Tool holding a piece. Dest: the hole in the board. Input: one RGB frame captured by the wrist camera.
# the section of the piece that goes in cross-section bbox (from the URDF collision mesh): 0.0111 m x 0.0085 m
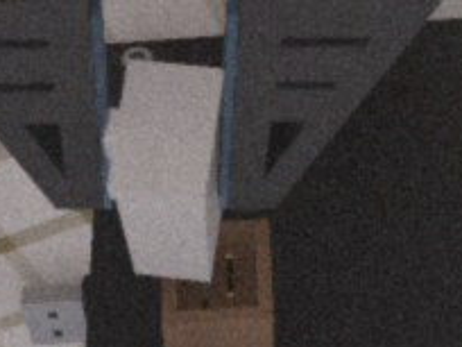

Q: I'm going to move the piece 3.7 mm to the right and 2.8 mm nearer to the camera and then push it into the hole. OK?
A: No. Tilt the piece's rear end 22° further from the camera, pivoting on its leading end. Turn it 10° anticlockwise, as seen from its rear end. Then make that move, and guide it straight in.
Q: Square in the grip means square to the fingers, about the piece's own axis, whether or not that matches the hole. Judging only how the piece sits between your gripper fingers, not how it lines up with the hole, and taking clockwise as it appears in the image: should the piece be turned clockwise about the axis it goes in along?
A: No
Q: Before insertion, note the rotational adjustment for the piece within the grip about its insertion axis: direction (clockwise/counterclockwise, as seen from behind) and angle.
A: Counterclockwise, 9°
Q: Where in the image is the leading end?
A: (180, 231)
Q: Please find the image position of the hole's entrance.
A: (216, 269)
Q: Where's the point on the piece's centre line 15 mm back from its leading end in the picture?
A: (171, 169)
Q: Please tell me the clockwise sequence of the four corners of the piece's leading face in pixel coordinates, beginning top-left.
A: (150, 181), (224, 189), (210, 282), (135, 273)
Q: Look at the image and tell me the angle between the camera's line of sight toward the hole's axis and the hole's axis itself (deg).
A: 43
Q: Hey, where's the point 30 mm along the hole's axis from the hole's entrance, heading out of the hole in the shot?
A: (201, 33)
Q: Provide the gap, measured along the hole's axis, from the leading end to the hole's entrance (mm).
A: 3.7
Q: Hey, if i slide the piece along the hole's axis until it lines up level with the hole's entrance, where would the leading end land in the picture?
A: (182, 254)
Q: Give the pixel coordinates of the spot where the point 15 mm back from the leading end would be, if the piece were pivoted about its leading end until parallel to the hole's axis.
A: (169, 121)
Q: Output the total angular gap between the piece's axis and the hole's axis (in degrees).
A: 22
